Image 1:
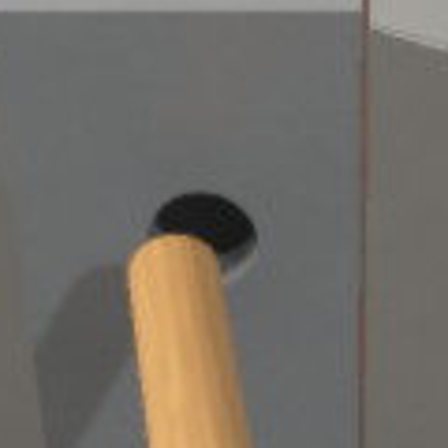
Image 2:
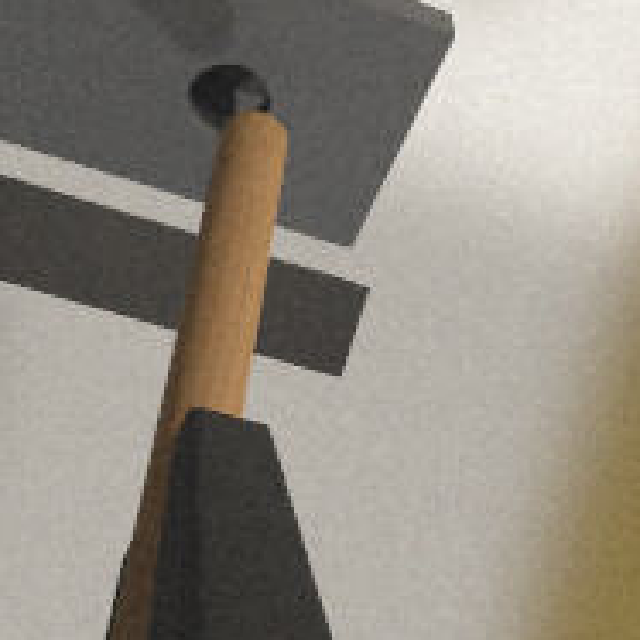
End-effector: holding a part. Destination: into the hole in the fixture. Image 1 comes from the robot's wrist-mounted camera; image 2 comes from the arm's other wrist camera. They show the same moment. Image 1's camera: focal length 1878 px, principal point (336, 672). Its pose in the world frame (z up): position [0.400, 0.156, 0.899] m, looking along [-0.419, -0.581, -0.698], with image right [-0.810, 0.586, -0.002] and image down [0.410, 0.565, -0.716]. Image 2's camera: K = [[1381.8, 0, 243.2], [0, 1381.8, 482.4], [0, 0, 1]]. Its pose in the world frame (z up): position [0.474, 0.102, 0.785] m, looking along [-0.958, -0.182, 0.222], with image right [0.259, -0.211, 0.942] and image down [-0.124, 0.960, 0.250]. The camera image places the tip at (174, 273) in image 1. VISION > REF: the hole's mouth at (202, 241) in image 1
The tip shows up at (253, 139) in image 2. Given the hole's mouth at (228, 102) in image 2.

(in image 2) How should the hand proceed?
Tilt the part's back end 6° right and 8° closer to the camera, pivoting on its tip. Shift the part 3.1 mm left and 0.8 mm farther from the camera. Then push it straight in.
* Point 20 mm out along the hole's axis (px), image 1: (187, 371)
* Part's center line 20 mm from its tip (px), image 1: (197, 424)
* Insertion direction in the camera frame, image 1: [0.01, -0.70, 0.72]
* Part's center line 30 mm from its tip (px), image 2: (217, 329)
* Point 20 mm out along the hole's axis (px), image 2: (224, 195)
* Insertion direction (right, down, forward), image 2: [0.02, -0.70, 0.72]
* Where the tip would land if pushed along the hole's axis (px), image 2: (254, 97)
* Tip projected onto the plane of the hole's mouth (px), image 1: (182, 214)
